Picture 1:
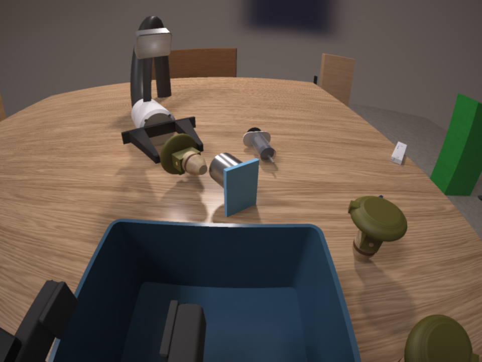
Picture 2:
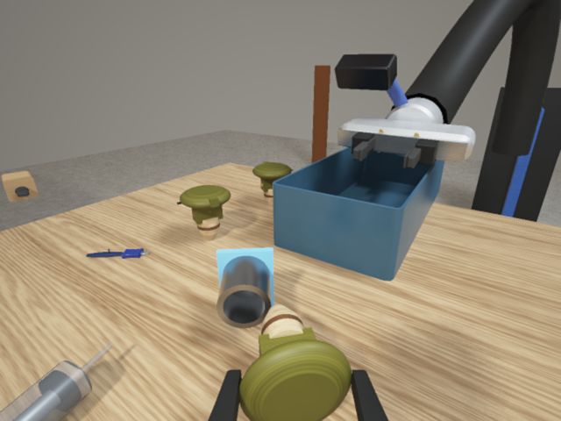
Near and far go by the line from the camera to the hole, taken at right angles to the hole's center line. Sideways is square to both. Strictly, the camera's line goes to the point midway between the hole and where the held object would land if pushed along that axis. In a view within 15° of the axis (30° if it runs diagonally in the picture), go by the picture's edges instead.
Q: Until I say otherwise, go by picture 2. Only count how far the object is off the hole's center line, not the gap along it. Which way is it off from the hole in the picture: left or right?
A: Right
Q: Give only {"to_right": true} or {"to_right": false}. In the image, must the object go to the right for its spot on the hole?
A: {"to_right": false}
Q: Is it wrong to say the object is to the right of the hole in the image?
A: No
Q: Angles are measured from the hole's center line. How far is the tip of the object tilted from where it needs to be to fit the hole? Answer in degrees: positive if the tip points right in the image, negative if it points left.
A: -7.2°
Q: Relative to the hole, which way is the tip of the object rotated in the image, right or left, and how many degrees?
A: Left, 7.2 degrees
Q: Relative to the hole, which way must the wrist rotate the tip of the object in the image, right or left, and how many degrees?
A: Right, 7.2 degrees
